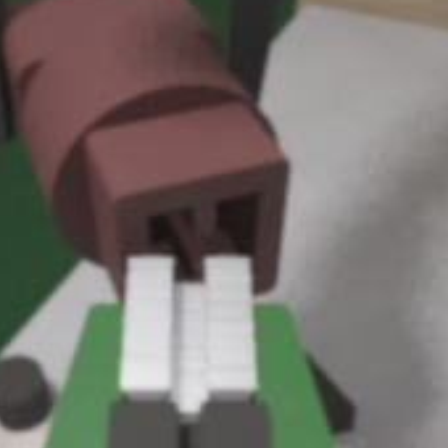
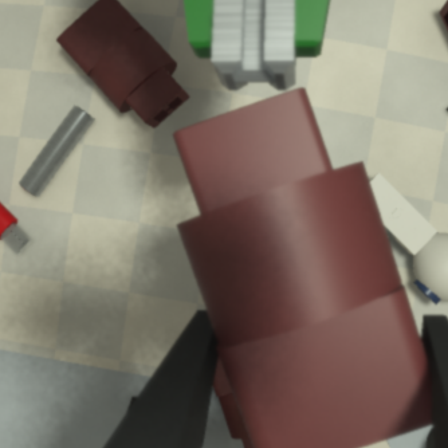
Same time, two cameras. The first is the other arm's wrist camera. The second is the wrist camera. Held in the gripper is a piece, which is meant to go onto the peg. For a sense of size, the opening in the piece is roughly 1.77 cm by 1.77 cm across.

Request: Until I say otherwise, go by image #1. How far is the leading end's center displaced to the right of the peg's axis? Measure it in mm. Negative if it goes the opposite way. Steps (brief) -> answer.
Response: Leading end at [204, 250], peg at [189, 284]
Gap along the axis ≈ 7.4 mm
Pushed straight on, it lands at [205, 287]
Its miss has a component of 16.3 px right
Scale that way ≈ 6.7 px/mm
Offset = 16.3 / 6.7 = 2.4 mm
=> +2.4
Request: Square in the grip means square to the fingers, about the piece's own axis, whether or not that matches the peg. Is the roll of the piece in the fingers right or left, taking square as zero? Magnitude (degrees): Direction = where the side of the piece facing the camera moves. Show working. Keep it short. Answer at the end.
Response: Across its leading end, its midline runs from [120, 270] to [284, 230]
Square in the fingers, that would run from [120, 268] to [284, 232]
So it's rolled about 2° left
=> 2° left
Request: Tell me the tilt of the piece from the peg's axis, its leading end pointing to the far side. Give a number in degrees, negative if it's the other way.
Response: -9
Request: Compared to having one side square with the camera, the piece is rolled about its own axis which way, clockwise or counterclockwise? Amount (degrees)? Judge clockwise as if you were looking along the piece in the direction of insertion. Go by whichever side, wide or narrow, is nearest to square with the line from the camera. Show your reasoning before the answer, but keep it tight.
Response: Across its leading end, its midline runs from [120, 270] to [284, 230]
Square to the camera, that would run from [129, 293] to [281, 205]
So it's rolled about 22° counterclockwise
=> 22° counterclockwise
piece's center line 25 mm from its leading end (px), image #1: [156, 164]
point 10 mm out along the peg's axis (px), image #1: [189, 234]
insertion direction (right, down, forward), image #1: [-0.01, 0.84, -0.54]
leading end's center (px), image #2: [242, 116]
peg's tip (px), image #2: [255, 81]
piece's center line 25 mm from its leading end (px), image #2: [281, 227]
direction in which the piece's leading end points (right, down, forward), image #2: [-0.32, -0.92, -0.21]
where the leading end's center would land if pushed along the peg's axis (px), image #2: [243, 83]
